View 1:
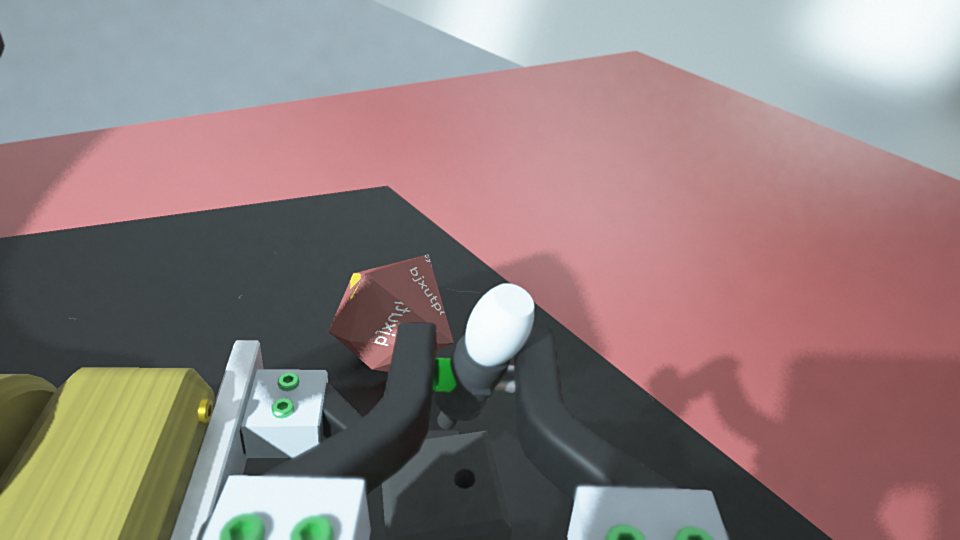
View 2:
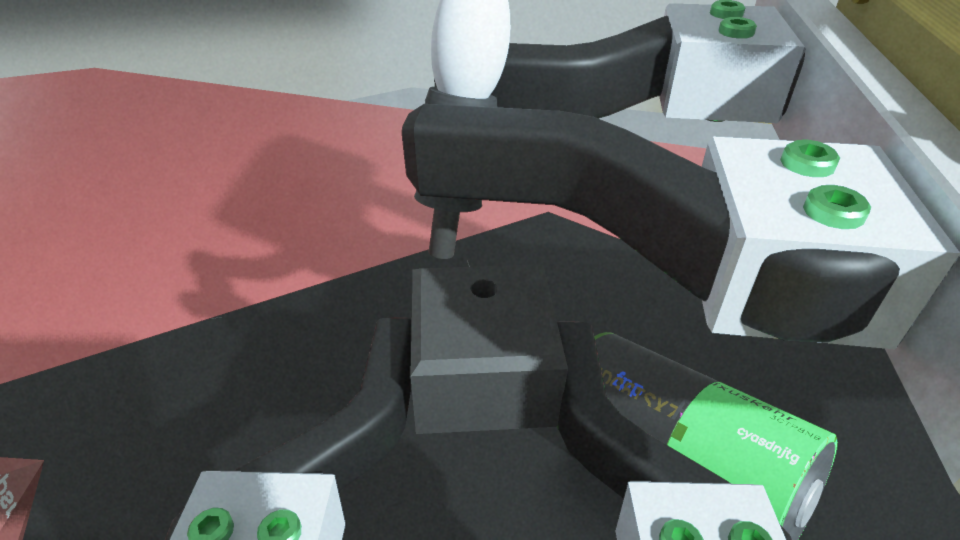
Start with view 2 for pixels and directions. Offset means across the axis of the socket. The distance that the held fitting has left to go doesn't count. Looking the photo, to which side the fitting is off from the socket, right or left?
Left
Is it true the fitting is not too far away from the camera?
Yes
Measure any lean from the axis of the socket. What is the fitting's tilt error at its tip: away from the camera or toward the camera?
The tip is off by 17° toward the camera.
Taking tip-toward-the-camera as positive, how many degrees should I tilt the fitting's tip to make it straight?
-17 degrees
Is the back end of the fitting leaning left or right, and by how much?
Right, 8°
